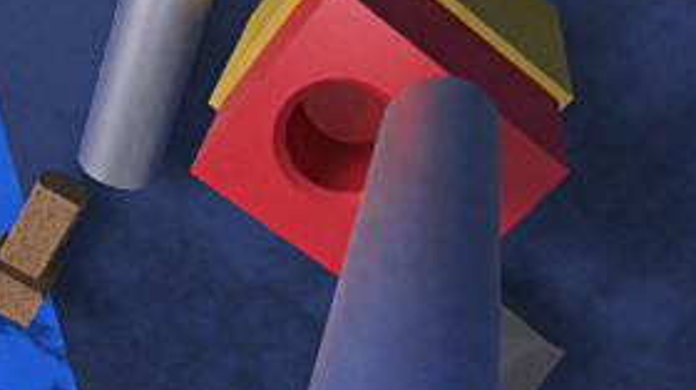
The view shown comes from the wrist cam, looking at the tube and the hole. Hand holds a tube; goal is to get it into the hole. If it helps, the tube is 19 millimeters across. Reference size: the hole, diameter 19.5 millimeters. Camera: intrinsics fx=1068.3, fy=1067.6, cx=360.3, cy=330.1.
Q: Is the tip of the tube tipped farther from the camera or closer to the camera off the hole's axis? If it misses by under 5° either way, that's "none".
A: none
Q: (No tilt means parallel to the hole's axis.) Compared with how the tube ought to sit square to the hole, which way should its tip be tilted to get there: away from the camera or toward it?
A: Toward it
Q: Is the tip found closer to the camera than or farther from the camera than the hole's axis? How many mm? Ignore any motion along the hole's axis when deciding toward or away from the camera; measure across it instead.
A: Closer, 5.8 mm
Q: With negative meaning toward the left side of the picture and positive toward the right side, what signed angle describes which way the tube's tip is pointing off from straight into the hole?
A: +2.1°
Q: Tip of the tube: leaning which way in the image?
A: Right
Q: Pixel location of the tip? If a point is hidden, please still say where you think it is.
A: [441, 134]
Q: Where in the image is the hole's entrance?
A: [342, 145]
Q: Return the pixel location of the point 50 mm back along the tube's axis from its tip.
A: [419, 291]
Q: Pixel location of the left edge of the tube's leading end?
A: [381, 124]
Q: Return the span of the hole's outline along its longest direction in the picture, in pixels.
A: 120 px
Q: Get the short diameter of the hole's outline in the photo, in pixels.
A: 108 px
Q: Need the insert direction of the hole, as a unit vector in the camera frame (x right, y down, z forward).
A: [0.09, -0.58, 0.81]
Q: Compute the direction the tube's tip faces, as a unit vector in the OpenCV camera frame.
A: [0.12, -0.52, 0.84]
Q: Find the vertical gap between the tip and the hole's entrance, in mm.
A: 3.2 mm
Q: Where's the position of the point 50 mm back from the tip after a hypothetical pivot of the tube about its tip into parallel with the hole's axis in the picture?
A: [431, 315]
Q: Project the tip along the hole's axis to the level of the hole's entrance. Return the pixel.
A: [441, 125]
